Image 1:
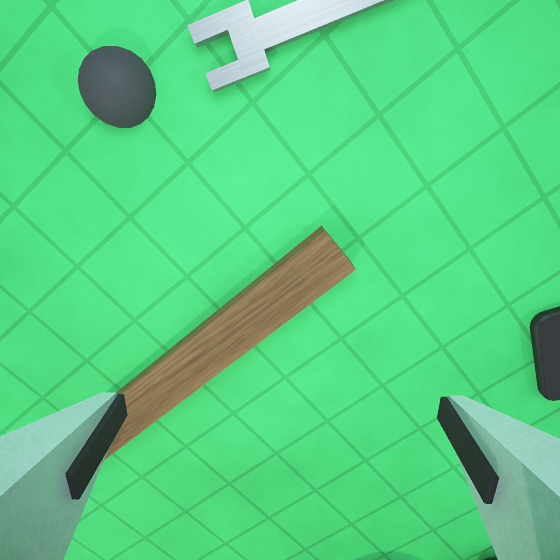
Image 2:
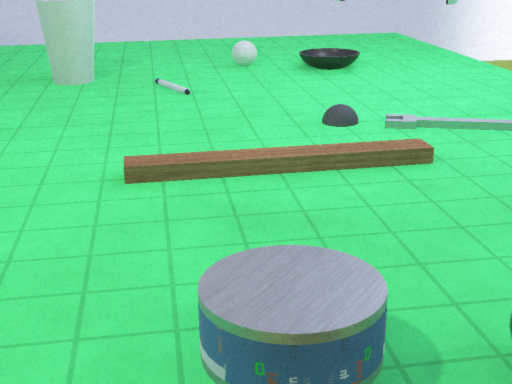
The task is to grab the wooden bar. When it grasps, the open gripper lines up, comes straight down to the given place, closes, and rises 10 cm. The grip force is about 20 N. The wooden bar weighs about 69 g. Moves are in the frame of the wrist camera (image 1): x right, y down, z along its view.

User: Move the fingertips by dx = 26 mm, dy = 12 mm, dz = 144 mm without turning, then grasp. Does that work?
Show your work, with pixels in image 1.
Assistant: Open fingertips: [252, 349] and [384, 350]
Their height above the table: 2 mm
Way in: a finger hits the wooden bar at [242, 355].
Answer: No
